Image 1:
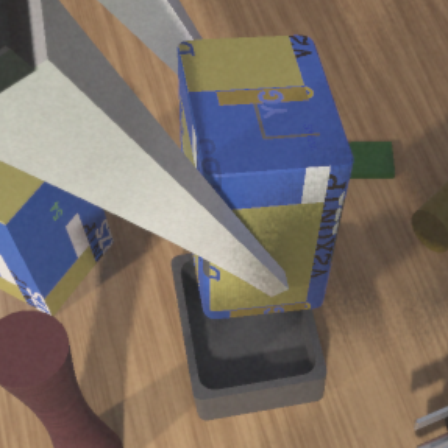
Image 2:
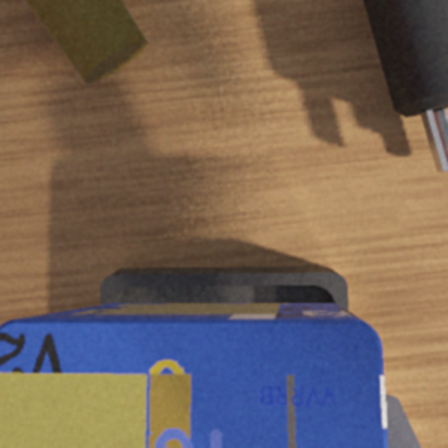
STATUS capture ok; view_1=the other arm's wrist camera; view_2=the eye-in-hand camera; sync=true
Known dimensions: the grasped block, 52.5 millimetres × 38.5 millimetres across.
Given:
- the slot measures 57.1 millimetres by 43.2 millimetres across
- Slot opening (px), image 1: (246,315)
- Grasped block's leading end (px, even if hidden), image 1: (251,250)
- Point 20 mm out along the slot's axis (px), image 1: (244,285)
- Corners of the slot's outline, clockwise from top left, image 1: (178,261), (288,244), (318,372), (201,392)
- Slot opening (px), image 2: (224,374)
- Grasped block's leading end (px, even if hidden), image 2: (221,402)
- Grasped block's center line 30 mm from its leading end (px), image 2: (205,432)
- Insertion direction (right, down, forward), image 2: [0.01, 0.14, 0.99]
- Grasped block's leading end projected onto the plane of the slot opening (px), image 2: (222,361)
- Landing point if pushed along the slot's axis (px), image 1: (254,313)

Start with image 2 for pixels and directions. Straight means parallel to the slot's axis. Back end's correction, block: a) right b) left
a

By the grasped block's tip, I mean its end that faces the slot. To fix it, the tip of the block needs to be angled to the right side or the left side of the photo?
It needs to be angled to the left side.

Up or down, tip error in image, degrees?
Down 5°

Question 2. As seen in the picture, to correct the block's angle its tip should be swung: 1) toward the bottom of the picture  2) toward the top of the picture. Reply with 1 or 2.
2

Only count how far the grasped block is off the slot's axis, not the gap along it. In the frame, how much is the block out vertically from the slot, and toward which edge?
3 mm, toward the top edge

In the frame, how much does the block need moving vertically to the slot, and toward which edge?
3 mm, toward the bottom edge

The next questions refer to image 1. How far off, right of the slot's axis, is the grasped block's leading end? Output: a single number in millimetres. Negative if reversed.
3

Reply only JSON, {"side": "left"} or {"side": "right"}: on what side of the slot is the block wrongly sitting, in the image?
{"side": "right"}
